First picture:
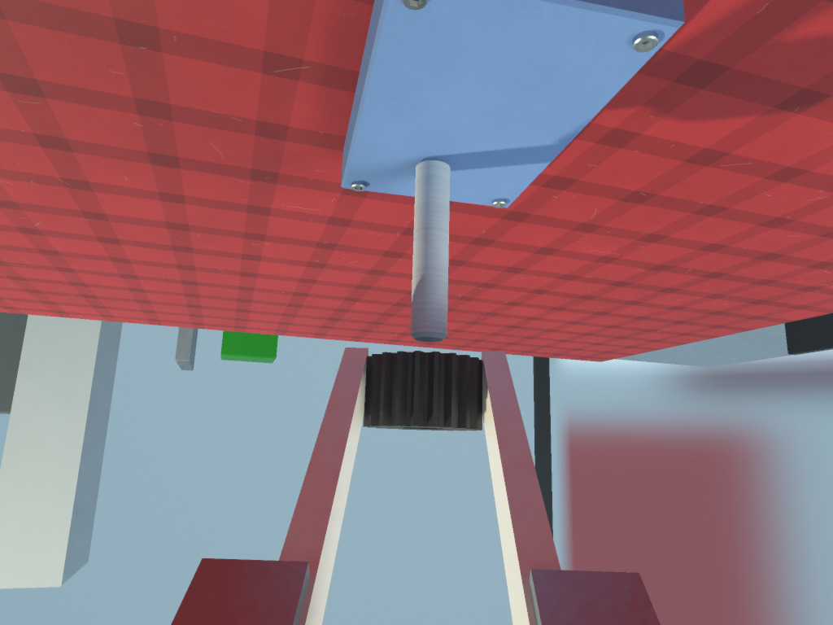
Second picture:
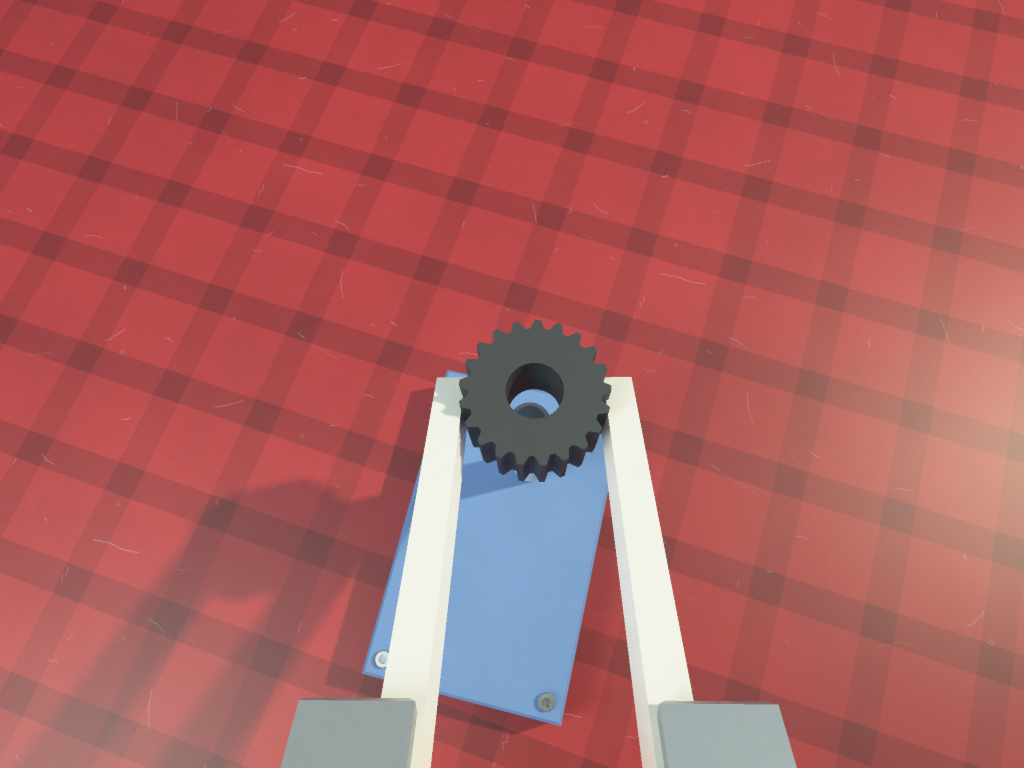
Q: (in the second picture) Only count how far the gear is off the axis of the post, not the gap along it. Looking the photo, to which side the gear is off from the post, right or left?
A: Right
